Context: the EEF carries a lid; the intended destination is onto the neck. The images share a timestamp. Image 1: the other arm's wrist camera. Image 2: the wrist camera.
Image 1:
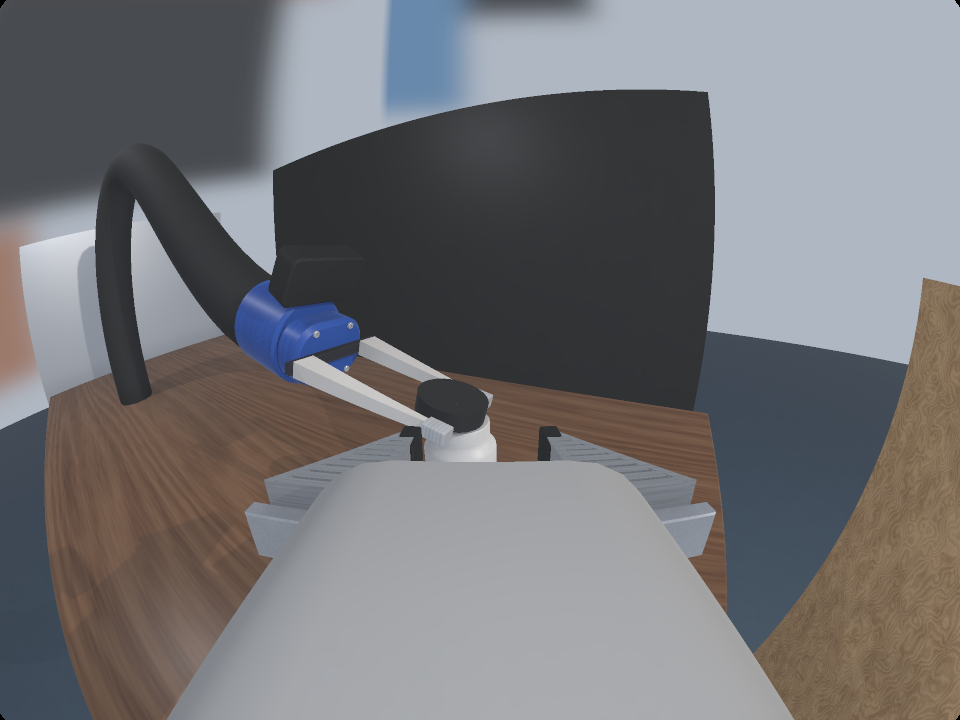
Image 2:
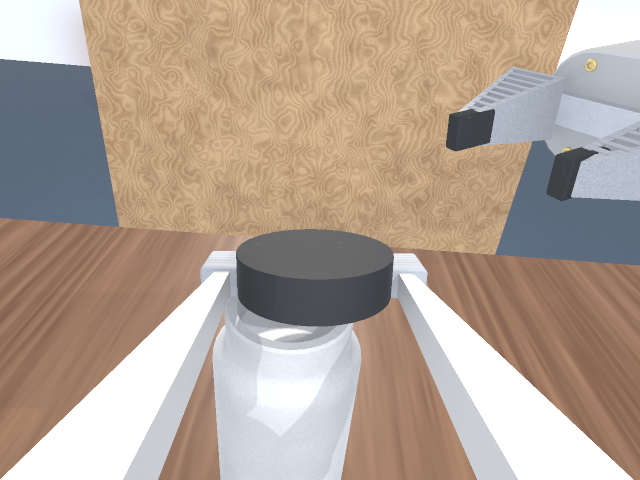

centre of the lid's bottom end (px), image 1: [449, 412]
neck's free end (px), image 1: [458, 420]
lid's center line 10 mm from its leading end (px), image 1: [452, 398]
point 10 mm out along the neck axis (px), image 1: [458, 405]
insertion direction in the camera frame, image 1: [0.02, 0.95, 0.31]
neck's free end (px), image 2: [290, 304]
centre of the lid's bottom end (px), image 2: [314, 290]
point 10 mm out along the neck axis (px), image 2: [291, 277]
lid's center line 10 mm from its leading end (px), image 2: [315, 257]
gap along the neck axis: 7.6 mm
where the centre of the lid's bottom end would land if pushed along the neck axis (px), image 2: [312, 311]
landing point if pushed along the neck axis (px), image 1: [450, 423]
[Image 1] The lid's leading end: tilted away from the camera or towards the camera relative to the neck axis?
away
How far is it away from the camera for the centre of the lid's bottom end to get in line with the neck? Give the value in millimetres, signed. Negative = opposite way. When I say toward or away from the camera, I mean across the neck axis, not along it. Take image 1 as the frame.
+4.4
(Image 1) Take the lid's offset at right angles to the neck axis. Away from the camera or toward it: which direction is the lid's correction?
Away from the camera.
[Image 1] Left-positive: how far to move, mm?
-5.5 mm
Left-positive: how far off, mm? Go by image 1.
5.5 mm
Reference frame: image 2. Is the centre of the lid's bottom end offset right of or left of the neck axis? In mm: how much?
right, 6.6 mm
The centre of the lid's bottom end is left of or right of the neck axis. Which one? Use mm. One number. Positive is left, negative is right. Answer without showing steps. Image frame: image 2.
-6.6
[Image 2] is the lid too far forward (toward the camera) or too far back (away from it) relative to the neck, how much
too far forward, 2.4 mm
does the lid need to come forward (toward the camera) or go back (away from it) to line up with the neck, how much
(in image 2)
back, 2.4 mm
